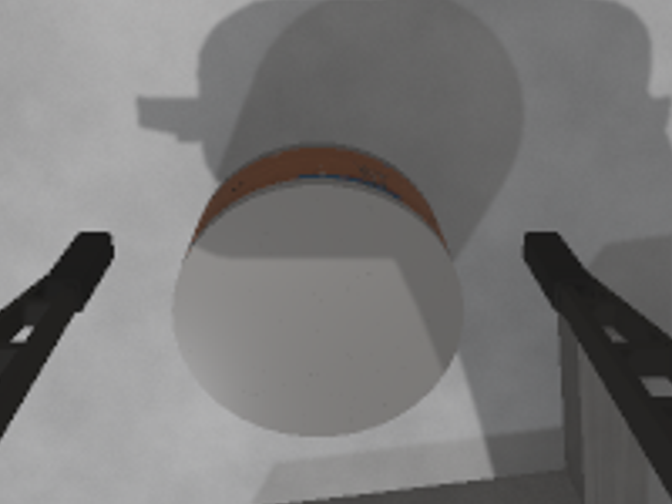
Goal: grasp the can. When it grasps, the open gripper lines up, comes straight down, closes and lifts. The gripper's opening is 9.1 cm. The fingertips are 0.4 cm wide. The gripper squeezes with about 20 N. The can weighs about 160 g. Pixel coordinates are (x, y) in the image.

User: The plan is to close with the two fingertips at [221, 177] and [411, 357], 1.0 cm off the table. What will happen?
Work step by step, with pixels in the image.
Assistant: Way in: clear.
The fingers overlap it by 2.5 cm from their tips.
Width at the pads: 8.4 cm
Once gripped, the pads press on it head-on.
Weight: about 160 g
Center of mass: [318, 286], 0.1 cm horizontally from the middle of where it's gripped
The pads can hold that.
Answer: It's held firmly, and lifts cleanly.
